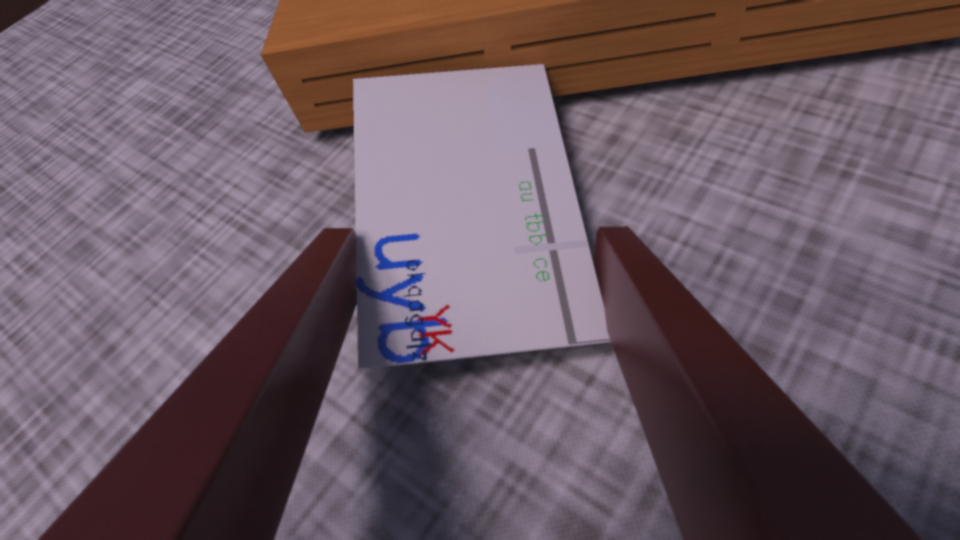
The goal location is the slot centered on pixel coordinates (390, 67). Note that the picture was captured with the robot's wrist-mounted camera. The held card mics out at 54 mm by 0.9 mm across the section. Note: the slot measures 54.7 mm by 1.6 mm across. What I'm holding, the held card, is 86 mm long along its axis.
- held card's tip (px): [449, 72]
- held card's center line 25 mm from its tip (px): [458, 138]
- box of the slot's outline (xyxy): [303, 50, 482, 83]
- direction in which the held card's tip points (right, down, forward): [-0.12, -0.86, 0.50]
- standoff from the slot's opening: 3.4 mm
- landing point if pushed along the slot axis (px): [449, 64]
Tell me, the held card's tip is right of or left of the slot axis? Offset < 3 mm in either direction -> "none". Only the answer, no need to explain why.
right
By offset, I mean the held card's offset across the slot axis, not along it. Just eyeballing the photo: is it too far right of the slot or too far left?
It's too far right.
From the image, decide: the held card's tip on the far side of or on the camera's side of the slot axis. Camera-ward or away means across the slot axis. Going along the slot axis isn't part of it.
camera's side
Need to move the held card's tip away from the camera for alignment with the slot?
yes
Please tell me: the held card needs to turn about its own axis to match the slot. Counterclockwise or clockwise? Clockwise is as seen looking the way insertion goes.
counterclockwise
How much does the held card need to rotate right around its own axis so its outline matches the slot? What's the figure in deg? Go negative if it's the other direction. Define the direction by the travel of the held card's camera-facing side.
-11
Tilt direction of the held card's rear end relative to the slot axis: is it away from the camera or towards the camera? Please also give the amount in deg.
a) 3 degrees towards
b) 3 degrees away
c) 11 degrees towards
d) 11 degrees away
b
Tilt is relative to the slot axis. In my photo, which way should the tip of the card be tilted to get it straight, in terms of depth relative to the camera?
Away from the camera
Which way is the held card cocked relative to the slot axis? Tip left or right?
left
